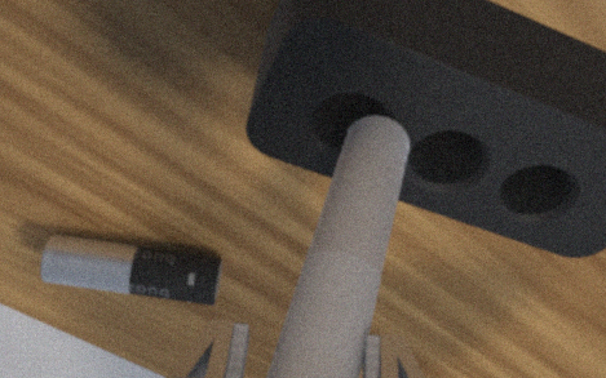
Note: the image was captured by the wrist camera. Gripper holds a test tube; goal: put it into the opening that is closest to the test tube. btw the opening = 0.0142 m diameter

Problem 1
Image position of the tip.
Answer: (378, 138)

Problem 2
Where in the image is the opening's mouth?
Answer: (349, 127)

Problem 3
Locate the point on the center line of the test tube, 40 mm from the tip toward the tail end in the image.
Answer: (327, 325)

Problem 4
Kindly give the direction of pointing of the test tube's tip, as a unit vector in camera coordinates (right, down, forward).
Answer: [0.23, -0.69, 0.68]

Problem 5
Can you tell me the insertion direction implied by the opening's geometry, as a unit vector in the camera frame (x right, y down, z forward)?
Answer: [0.06, -0.72, 0.69]

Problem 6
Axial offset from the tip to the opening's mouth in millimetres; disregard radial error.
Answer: 2.5 mm

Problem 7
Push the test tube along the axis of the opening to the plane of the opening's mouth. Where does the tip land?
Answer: (378, 129)

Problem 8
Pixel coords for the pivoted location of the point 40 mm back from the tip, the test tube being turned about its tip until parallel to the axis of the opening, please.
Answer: (378, 334)

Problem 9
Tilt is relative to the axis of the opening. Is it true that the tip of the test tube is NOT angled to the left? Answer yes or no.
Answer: yes

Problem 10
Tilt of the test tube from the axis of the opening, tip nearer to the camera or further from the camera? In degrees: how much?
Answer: Further, 1°
